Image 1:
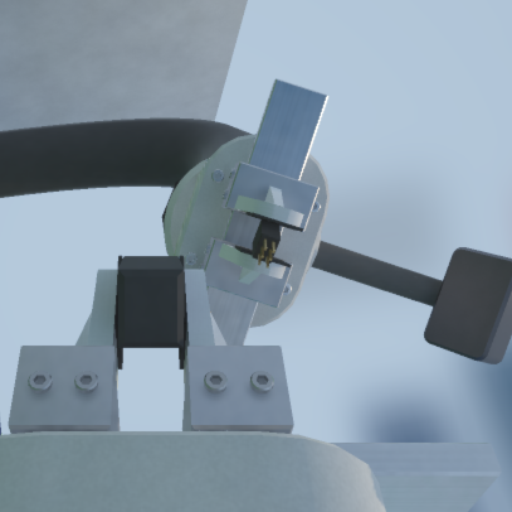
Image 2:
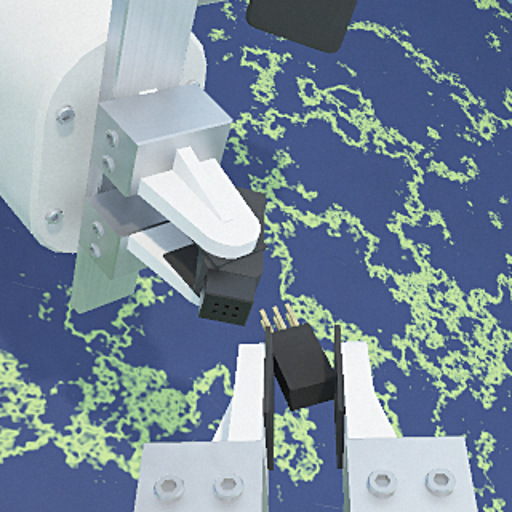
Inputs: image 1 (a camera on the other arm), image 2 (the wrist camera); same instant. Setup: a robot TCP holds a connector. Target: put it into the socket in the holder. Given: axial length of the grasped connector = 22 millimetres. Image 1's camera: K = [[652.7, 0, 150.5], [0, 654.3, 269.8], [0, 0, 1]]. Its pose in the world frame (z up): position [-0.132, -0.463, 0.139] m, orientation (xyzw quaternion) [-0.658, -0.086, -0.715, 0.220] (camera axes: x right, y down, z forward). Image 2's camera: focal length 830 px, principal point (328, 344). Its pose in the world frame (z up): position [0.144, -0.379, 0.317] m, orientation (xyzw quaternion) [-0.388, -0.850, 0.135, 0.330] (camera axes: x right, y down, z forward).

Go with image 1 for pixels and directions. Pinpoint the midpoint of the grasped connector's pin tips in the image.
(266, 258)
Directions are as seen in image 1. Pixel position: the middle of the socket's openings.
(151, 282)
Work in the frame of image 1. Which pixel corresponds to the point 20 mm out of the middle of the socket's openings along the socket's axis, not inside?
(151, 273)
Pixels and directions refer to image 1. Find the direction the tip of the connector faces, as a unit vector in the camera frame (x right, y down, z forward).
[-0.15, 0.39, -0.91]
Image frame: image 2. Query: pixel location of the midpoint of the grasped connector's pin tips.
(274, 313)
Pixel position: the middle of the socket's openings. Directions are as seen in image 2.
(225, 310)
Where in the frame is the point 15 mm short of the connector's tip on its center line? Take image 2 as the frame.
(300, 366)
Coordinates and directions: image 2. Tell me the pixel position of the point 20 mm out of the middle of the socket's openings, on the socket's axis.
(220, 373)
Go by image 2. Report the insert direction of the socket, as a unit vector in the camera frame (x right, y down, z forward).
[-0.02, -0.75, 0.66]
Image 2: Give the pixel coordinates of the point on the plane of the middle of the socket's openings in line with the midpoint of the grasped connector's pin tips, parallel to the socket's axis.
(277, 210)
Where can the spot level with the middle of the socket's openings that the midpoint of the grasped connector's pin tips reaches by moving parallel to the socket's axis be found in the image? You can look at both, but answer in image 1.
(288, 268)
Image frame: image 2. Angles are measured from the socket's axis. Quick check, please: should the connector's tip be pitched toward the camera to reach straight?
Yes
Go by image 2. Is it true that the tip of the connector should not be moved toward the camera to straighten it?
No
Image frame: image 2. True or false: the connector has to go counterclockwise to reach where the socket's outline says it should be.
False.
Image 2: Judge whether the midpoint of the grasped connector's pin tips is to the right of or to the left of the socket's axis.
right
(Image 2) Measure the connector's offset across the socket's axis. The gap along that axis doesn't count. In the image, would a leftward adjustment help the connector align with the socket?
Yes
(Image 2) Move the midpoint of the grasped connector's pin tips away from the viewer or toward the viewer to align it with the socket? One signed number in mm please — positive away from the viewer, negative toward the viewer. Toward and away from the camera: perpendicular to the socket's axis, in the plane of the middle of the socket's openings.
+32.7
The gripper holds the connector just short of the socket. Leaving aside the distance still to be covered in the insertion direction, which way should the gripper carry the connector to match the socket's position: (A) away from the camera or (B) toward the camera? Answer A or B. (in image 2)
A
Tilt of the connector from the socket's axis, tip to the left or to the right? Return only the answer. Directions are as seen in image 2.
left
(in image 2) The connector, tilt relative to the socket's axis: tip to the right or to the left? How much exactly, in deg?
19° left
